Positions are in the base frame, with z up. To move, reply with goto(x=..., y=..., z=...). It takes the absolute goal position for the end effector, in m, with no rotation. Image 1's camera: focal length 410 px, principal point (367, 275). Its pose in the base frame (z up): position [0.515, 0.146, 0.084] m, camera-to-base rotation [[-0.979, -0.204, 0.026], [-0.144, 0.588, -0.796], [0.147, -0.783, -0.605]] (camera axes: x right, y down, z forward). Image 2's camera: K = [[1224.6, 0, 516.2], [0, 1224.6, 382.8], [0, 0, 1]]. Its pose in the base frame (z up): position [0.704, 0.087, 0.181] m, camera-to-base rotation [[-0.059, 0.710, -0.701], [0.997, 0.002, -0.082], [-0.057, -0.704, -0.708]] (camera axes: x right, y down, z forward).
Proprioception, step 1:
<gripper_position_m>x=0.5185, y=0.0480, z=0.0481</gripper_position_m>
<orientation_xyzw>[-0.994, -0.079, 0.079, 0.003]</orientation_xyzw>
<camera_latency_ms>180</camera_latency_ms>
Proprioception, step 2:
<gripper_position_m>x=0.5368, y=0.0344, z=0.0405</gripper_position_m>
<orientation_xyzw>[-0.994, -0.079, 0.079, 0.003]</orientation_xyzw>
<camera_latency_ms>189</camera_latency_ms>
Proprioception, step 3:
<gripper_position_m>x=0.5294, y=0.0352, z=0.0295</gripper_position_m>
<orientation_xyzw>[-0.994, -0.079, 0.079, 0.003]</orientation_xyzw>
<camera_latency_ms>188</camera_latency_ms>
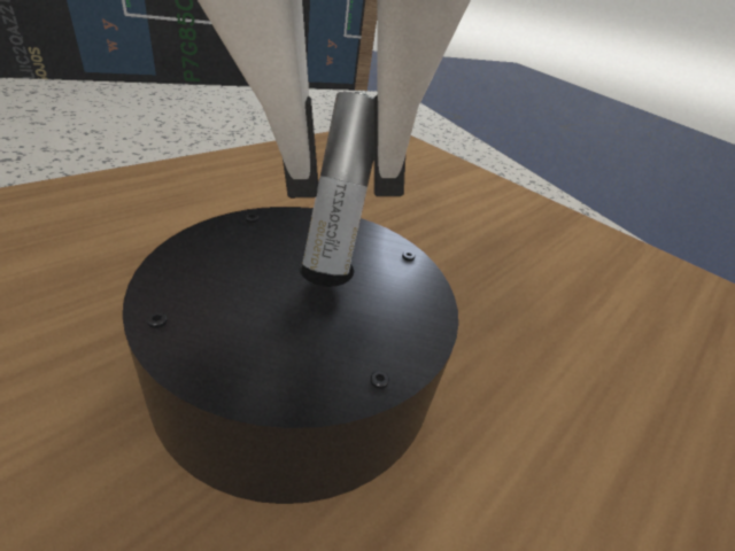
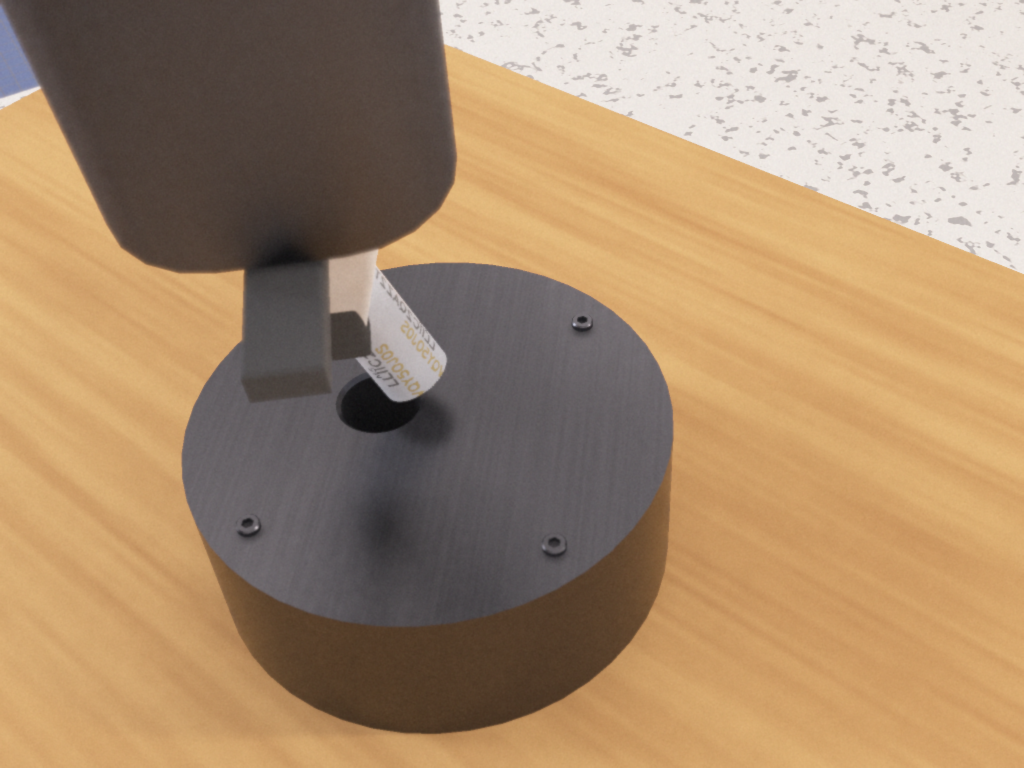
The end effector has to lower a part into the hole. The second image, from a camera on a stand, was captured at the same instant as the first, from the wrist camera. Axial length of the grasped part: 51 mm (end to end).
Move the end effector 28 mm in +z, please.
goto(x=0.5294, y=0.0352, z=0.0575)

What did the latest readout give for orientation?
[-0.994, -0.079, 0.079, 0.003]

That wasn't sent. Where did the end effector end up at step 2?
x=0.5368, y=0.0344, z=0.0405
